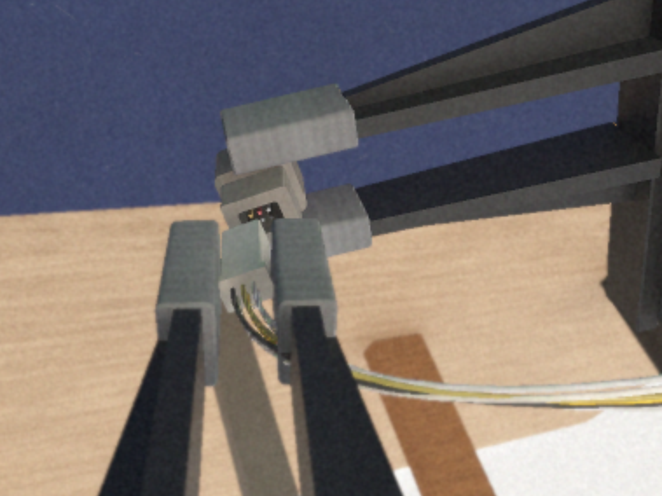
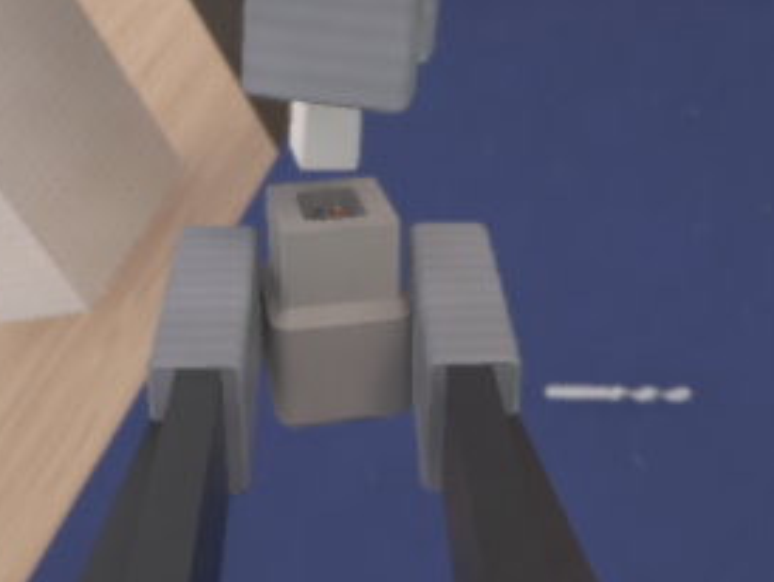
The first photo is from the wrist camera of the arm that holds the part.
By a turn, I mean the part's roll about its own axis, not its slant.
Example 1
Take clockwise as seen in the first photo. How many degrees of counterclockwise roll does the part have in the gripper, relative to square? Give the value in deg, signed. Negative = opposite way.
+21
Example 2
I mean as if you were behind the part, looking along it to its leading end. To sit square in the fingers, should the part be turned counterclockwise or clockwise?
Clockwise
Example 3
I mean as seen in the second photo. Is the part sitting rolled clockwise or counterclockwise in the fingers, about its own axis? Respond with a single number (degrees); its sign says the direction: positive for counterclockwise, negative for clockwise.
+21
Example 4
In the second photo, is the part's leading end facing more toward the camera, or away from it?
Away
